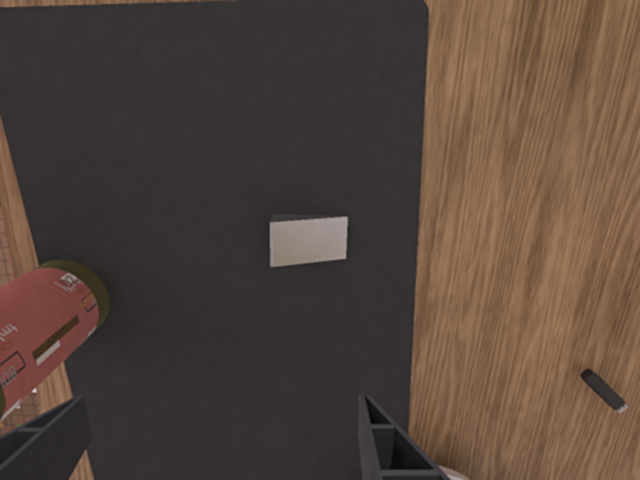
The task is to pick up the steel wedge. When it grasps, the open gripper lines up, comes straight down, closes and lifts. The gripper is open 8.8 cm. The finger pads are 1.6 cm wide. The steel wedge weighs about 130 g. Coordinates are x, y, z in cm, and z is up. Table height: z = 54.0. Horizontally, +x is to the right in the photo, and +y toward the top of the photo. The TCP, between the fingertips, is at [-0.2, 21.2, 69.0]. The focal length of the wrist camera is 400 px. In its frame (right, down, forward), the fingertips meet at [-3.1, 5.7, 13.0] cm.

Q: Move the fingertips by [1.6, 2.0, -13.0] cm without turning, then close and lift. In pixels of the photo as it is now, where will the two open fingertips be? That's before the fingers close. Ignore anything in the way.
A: [223, 237] and [364, 236]

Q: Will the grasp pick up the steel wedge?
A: No

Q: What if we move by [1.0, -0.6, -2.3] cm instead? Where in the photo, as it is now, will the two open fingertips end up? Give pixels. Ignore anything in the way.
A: [149, 386] and [378, 384]

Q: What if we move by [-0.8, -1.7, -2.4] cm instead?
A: [108, 408] and [331, 406]
